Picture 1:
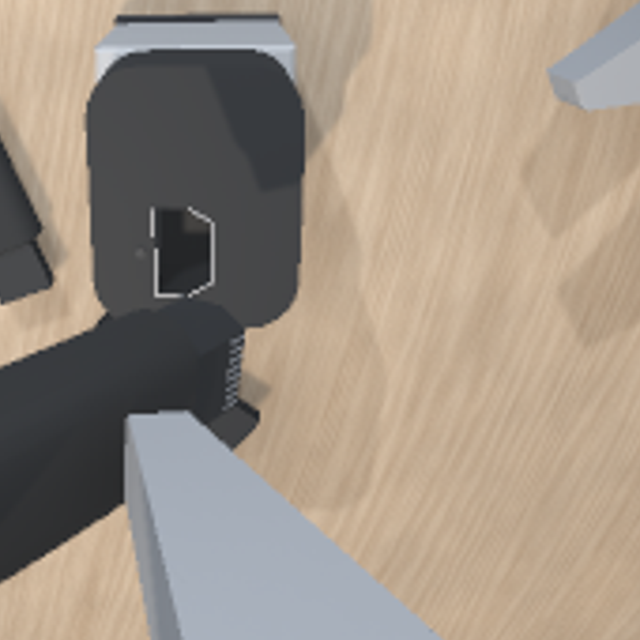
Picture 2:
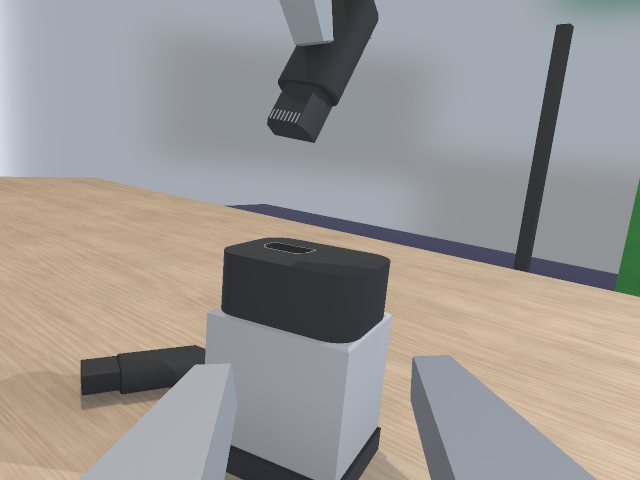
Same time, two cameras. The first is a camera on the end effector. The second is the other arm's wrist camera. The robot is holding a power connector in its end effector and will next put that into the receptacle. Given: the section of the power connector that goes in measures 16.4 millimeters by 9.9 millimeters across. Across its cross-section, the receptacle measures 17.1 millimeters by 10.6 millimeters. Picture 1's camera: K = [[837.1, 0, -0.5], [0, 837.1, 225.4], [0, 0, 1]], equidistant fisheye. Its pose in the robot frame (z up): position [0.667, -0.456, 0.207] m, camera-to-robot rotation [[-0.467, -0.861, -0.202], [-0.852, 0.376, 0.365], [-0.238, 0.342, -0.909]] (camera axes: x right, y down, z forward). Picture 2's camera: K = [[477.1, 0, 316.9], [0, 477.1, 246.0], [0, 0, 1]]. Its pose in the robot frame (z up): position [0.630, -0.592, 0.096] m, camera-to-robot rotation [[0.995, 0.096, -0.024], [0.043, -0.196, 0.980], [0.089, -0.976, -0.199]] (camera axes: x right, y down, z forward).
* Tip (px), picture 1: (212, 358)
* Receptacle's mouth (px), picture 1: (183, 253)
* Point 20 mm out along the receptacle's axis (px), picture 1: (178, 298)
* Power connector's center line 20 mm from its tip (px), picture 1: (130, 405)
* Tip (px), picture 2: (288, 130)
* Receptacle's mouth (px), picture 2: (287, 248)
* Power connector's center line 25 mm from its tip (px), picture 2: (319, 69)
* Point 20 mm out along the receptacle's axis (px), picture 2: (291, 191)
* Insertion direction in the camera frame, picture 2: [-0.09, 0.98, 0.20]
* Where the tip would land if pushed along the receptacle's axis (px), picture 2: (279, 250)
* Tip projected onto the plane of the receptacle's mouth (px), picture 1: (214, 253)

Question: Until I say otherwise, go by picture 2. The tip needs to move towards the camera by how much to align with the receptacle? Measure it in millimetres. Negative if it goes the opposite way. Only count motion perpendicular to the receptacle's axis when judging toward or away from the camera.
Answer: -5

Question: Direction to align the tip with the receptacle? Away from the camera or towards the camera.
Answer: Away

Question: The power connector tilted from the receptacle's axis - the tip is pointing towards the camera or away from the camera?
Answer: Towards

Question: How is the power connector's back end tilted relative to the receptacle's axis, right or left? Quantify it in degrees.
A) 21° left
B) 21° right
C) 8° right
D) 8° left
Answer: B

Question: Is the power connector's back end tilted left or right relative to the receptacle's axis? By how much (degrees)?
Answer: 21° right

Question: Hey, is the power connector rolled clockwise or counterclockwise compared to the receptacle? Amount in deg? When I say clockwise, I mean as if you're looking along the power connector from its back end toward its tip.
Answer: 2° clockwise
